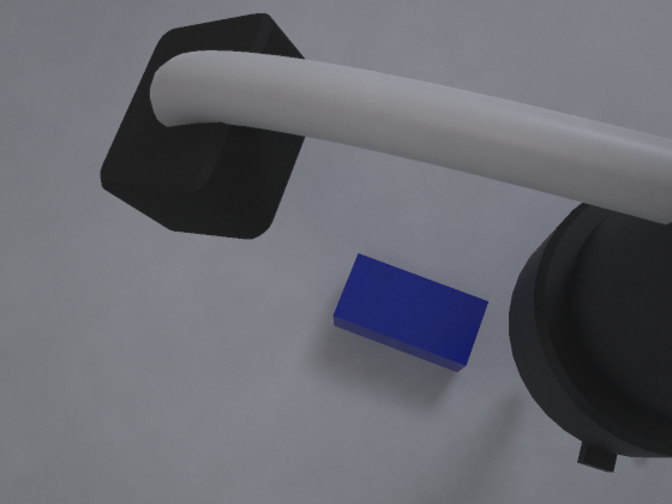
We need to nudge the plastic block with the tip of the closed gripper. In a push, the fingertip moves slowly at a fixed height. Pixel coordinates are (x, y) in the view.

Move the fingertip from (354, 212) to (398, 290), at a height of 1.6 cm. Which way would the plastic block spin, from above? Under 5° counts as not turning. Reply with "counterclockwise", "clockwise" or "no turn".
counterclockwise
